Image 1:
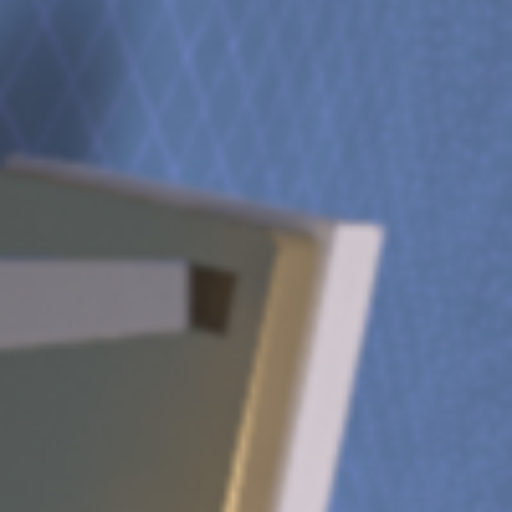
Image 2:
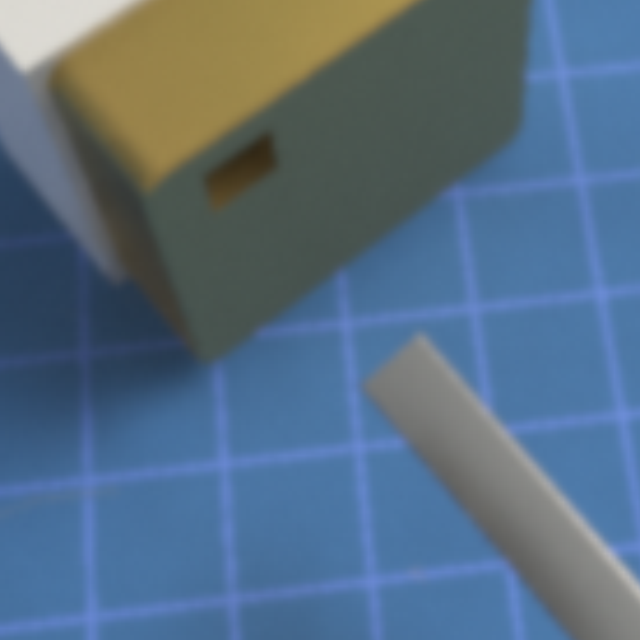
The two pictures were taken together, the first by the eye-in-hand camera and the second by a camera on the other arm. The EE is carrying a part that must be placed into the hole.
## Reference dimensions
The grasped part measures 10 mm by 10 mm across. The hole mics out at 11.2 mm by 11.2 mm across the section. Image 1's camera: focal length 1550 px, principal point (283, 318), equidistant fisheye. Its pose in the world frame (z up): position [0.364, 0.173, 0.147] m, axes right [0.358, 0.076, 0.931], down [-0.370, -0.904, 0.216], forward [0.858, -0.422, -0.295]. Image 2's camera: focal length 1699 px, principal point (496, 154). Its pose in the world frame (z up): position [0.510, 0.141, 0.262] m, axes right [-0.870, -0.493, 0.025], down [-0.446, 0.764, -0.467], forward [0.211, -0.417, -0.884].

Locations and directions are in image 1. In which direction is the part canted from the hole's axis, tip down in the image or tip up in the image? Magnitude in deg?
0°

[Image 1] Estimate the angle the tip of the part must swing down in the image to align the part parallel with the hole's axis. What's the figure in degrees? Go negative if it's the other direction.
0

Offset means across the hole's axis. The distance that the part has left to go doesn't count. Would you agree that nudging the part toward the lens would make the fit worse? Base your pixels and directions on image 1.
Yes

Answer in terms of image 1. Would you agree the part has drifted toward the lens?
Yes

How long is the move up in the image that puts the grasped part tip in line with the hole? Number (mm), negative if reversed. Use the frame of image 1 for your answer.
-0.9
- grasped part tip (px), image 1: (155, 295)
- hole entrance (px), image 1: (202, 298)
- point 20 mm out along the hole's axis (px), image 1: (157, 301)
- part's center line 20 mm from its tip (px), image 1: (101, 298)
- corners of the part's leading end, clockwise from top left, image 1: (124, 261), (187, 261), (188, 329), (124, 329)
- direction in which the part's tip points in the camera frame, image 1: [0.29, -0.03, 0.96]
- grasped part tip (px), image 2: (398, 369)
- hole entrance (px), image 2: (241, 171)
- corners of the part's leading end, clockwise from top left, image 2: (358, 386), (421, 332), (436, 352), (376, 404)
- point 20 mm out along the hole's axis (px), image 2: (331, 275)
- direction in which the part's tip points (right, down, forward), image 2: [-0.64, -0.68, 0.36]
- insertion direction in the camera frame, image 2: [-0.65, -0.68, 0.34]
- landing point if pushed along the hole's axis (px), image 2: (218, 160)
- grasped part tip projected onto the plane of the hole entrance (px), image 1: (242, 290)
